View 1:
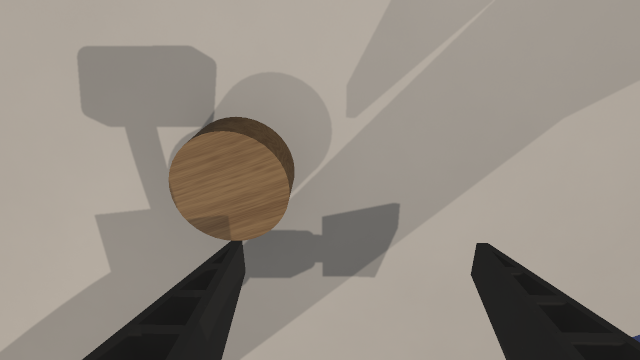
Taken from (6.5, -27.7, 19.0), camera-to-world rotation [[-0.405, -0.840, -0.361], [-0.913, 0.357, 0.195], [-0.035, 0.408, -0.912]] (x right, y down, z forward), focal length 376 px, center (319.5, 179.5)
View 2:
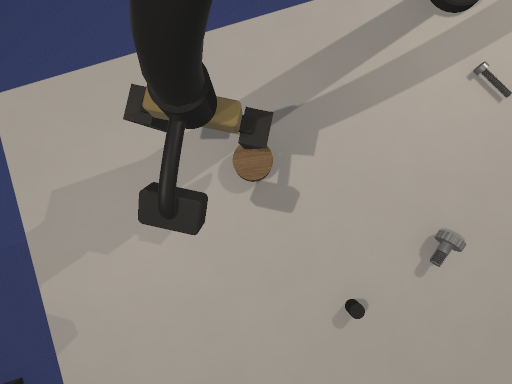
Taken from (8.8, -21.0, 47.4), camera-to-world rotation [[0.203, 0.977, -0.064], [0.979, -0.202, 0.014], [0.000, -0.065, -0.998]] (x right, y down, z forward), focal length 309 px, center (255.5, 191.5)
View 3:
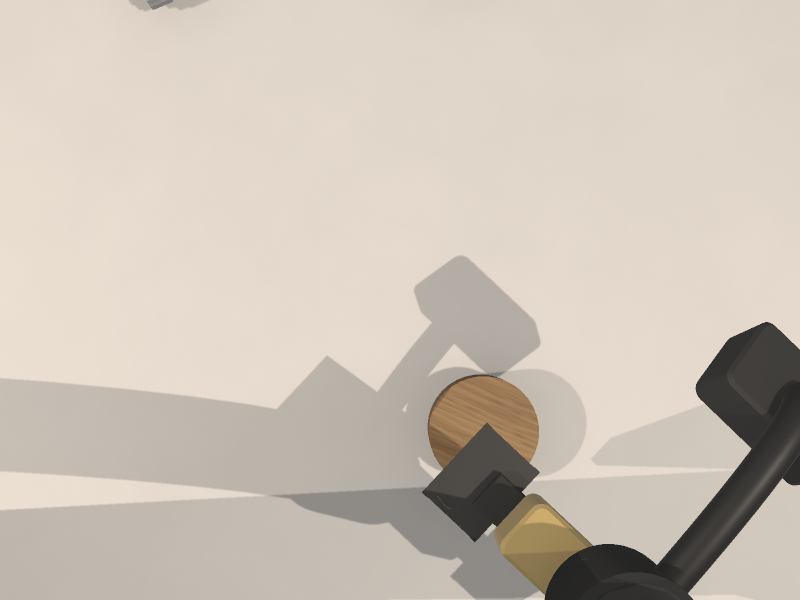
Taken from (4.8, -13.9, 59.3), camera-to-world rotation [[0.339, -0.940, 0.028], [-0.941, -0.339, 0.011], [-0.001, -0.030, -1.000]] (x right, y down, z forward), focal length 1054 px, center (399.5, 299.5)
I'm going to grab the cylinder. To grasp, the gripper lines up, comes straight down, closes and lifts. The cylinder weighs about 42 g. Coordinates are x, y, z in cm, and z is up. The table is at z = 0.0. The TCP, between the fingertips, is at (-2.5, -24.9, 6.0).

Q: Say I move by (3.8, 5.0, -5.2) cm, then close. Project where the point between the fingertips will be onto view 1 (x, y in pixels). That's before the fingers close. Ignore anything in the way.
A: (237, 175)

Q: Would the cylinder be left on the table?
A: No

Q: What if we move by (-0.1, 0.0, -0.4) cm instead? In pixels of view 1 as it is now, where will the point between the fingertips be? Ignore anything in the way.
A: (357, 253)

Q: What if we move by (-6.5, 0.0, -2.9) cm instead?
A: (398, 315)
